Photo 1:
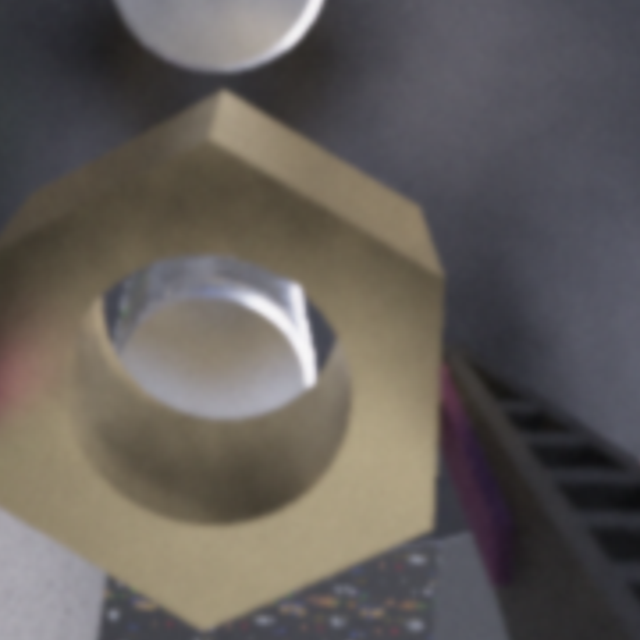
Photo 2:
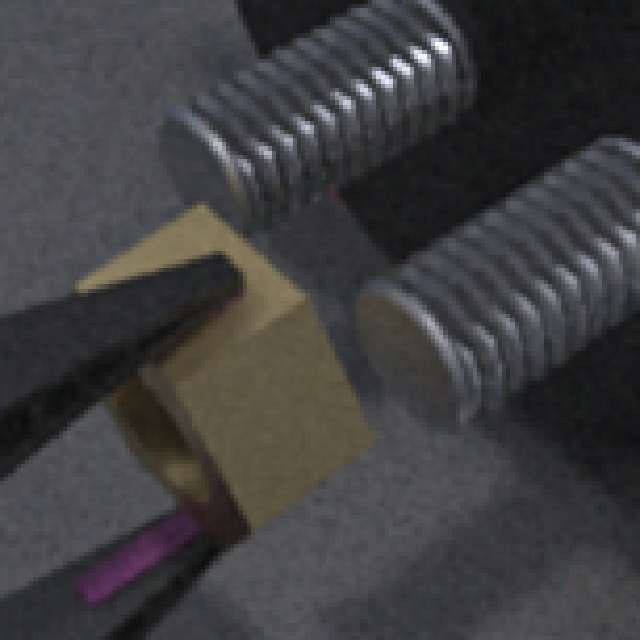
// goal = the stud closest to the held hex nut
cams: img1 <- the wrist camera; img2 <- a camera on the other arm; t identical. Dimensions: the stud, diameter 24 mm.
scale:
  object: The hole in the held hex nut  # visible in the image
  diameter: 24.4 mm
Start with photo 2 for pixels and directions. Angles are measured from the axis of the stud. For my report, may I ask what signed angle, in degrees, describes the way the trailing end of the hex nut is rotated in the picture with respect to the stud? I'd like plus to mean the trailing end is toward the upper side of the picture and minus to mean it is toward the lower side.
-2°

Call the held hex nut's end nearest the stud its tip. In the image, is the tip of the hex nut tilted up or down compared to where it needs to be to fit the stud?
up

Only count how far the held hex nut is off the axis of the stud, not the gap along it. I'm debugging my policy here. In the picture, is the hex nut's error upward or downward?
Upward

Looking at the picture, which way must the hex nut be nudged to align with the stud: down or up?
Down

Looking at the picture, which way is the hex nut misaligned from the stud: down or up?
Up

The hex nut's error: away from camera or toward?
Away from the camera.

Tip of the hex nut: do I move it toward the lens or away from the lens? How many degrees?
Away from the lens, 3°

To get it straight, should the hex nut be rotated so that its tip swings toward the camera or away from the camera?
Away from the camera

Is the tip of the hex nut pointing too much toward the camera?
Yes
